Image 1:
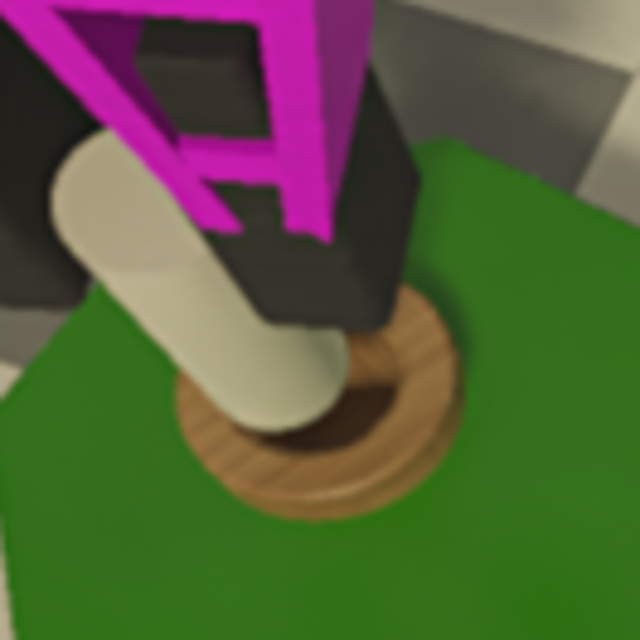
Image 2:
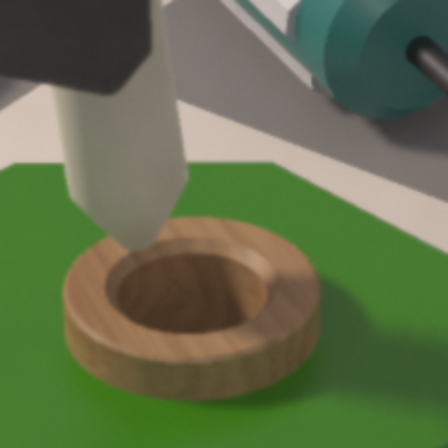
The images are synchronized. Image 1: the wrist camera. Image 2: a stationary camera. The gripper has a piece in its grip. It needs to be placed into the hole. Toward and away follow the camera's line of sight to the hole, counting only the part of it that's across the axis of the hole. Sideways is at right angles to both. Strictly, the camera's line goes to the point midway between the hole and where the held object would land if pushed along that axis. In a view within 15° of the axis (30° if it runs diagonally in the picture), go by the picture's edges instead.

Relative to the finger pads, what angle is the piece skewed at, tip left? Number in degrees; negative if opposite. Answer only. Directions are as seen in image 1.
+3
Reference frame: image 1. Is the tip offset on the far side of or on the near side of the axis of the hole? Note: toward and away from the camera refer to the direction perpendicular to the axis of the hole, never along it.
near side
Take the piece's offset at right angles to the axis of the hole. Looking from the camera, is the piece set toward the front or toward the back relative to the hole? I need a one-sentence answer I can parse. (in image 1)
It is set toward the front.
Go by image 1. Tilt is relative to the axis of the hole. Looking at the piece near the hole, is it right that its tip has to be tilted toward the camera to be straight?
Yes
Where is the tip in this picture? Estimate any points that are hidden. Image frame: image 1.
[302, 397]
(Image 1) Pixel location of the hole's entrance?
[315, 375]
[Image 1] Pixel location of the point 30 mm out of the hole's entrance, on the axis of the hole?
[173, 172]
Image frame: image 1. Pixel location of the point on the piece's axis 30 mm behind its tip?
[166, 223]
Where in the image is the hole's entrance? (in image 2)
[191, 284]
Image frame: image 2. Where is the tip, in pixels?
[137, 240]
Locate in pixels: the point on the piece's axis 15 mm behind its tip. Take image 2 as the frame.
[116, 108]
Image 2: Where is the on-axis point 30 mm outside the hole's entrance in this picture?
[184, 12]
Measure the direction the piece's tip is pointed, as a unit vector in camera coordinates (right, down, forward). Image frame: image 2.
[0.14, 0.84, 0.52]
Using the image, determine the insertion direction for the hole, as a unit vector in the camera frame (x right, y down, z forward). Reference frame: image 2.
[0.03, 0.86, 0.51]
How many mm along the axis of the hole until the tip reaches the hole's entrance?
4.9 mm
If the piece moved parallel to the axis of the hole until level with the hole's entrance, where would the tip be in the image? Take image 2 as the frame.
[139, 283]
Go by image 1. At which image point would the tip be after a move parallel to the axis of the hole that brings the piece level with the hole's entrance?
[321, 423]
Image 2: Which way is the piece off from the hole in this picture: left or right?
left
